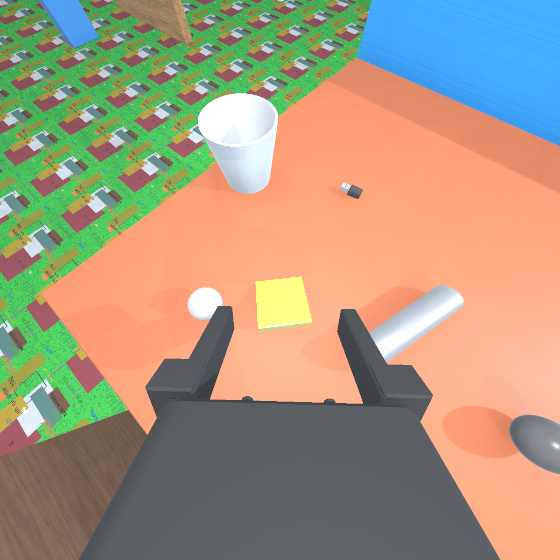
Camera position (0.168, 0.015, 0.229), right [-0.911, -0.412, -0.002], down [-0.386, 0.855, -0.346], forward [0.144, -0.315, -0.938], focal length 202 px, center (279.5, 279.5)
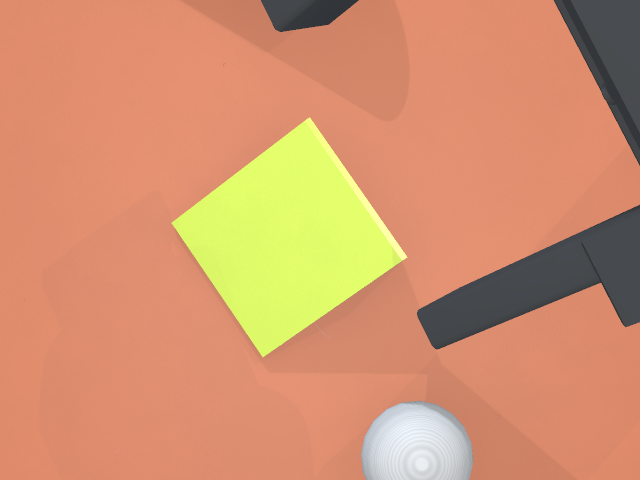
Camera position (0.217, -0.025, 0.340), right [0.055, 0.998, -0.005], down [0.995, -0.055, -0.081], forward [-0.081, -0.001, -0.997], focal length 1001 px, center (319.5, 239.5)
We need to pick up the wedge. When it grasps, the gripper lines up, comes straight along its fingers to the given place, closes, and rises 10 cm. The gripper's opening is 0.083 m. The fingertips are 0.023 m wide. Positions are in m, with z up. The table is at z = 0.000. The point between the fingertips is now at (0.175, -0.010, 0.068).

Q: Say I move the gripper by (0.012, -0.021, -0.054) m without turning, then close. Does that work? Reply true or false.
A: true

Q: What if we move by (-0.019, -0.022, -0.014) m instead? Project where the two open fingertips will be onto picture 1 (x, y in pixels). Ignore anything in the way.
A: (267, 307) and (362, 309)

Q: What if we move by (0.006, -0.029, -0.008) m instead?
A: (245, 286) and (339, 288)
